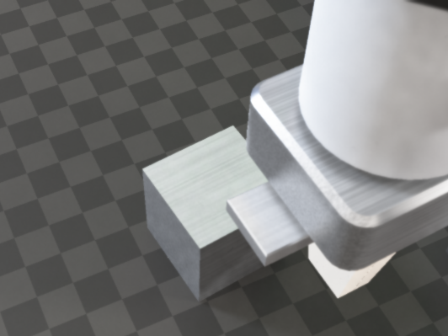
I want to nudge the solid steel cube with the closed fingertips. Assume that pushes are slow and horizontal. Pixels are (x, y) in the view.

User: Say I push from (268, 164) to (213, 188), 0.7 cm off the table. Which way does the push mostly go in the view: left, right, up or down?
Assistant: left

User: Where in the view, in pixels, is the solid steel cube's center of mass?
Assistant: (215, 214)

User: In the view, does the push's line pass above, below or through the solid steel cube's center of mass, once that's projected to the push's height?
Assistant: Above it

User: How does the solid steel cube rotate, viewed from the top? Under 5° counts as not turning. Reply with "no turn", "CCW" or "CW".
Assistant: CCW
